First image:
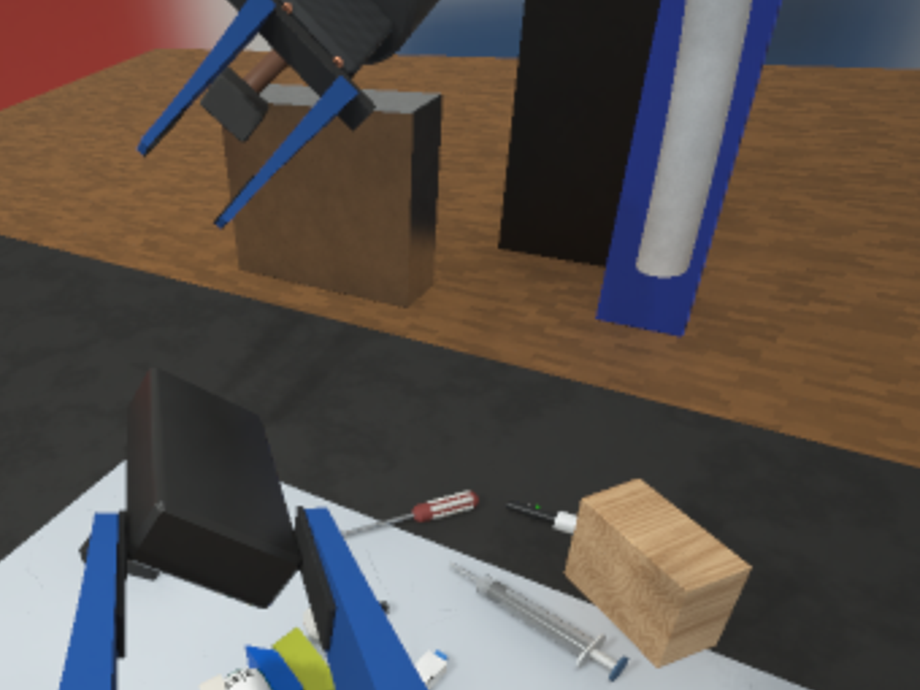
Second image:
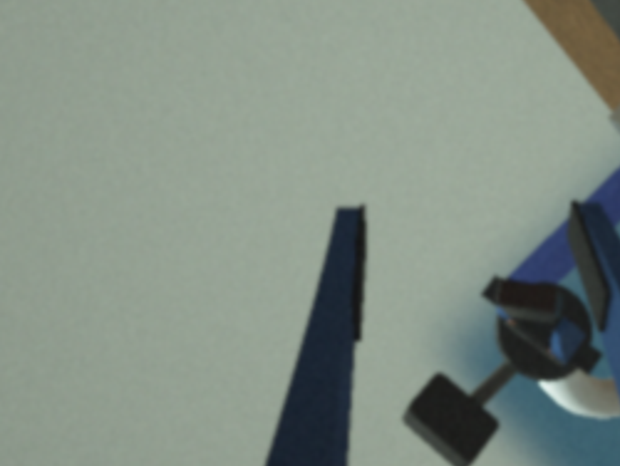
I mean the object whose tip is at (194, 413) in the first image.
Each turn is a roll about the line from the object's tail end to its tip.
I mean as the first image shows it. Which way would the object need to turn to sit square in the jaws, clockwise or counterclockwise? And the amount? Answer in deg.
28 degrees counterclockwise

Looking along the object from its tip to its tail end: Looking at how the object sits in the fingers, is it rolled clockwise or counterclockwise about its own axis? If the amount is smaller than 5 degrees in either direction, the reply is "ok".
counterclockwise

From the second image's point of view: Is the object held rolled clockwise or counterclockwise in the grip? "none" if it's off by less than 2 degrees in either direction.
counterclockwise
